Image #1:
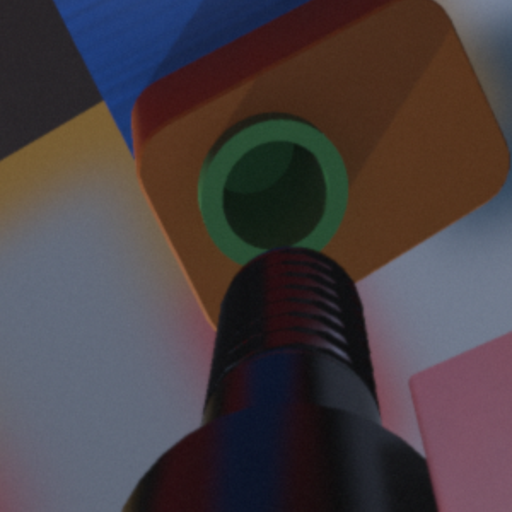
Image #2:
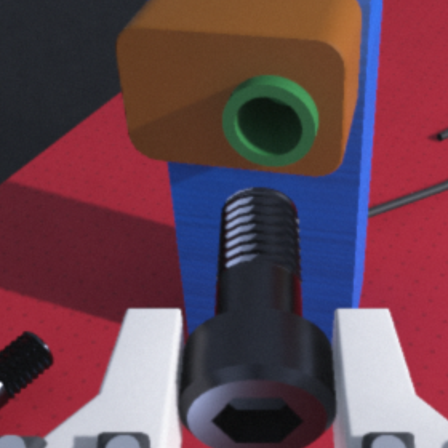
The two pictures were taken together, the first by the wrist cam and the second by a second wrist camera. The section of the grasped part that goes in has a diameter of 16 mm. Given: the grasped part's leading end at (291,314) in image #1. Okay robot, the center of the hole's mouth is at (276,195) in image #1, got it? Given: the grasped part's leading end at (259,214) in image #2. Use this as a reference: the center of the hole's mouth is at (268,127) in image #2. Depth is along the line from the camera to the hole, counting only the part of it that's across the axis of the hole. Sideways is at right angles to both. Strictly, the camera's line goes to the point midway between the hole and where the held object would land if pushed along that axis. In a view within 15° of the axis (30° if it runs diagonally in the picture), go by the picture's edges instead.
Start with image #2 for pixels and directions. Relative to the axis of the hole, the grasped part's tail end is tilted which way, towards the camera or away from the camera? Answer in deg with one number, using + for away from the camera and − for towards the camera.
+1
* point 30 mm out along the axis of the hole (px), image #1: (329,287)
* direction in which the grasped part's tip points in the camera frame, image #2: [0.00, -0.66, 0.75]
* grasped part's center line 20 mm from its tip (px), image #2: (258,289)
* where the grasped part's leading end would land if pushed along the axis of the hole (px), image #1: (244,208)
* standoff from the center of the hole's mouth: 31.9 mm
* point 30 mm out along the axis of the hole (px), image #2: (237,203)
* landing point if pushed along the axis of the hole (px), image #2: (289,131)

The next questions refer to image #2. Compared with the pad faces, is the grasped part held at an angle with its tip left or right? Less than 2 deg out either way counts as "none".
none

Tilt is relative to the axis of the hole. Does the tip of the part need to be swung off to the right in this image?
Yes.

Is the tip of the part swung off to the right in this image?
No.
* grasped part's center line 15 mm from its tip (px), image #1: (291,400)
